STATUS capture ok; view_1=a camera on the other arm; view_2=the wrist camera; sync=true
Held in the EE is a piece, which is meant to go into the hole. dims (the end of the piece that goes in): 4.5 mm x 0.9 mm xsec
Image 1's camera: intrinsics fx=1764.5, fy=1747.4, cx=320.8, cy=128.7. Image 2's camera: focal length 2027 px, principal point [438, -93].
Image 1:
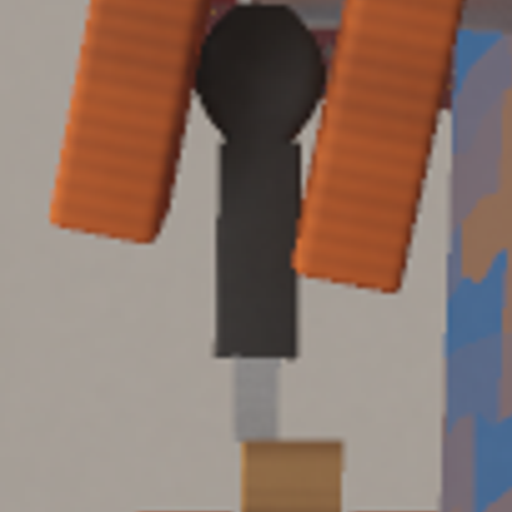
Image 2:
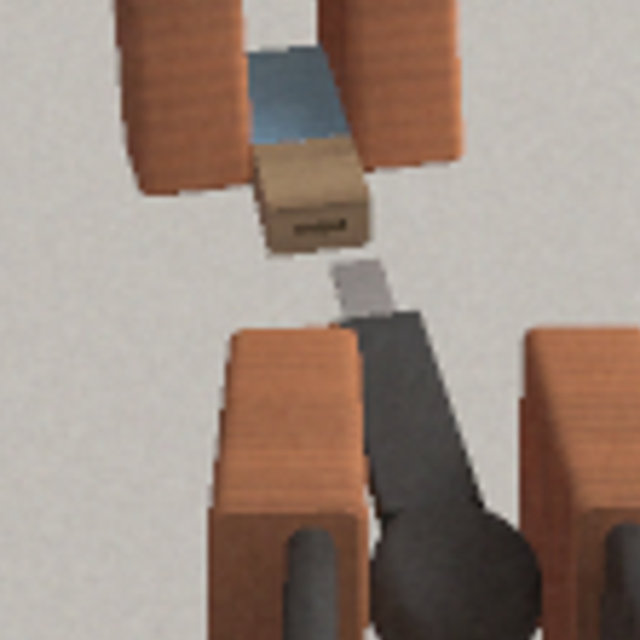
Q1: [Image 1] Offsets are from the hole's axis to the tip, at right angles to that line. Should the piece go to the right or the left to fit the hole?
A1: It should go to the right.
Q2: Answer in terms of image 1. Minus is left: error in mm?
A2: -3.5 mm
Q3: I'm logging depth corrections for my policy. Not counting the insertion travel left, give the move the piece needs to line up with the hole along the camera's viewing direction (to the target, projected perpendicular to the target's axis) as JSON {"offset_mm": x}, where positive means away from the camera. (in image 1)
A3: {"offset_mm": -4.4}
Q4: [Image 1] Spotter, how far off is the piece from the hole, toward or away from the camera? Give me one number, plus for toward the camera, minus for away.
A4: -4.4 mm
